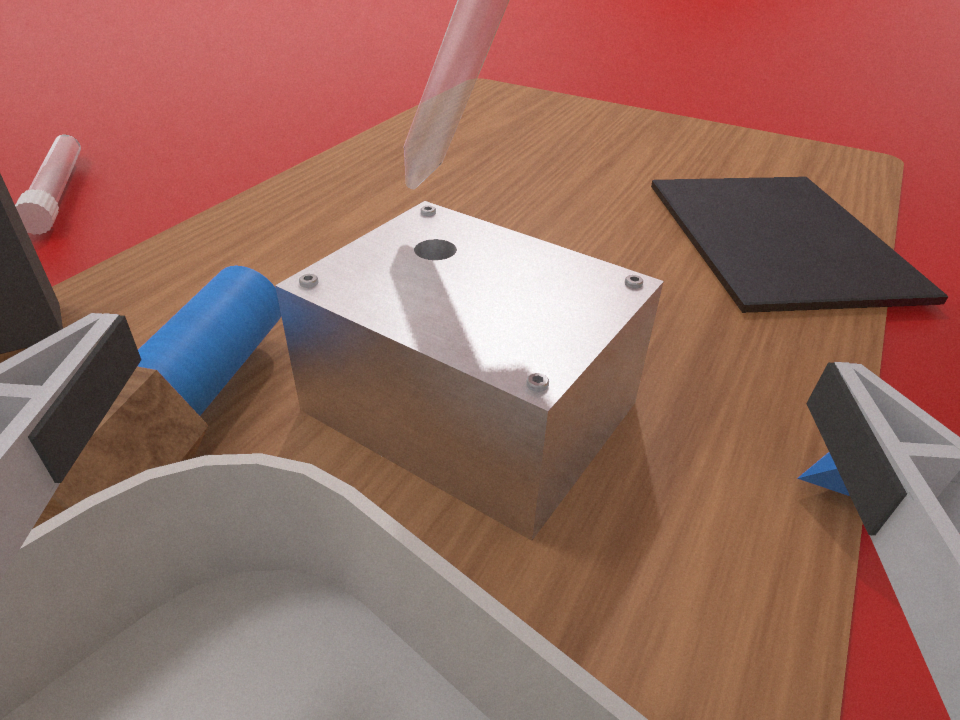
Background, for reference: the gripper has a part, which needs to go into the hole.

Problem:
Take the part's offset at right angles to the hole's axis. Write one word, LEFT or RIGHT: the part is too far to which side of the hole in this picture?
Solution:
LEFT
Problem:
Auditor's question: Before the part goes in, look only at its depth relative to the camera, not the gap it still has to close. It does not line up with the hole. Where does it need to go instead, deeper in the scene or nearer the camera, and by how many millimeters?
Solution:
Nearer the camera, 13 mm
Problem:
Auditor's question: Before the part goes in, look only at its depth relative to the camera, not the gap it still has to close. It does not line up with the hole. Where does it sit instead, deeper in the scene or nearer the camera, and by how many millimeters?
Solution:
Deeper in the scene, 13 mm
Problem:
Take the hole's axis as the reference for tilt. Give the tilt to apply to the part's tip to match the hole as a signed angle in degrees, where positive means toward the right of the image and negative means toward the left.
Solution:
+22.3°
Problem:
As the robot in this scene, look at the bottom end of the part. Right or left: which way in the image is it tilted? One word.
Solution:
left
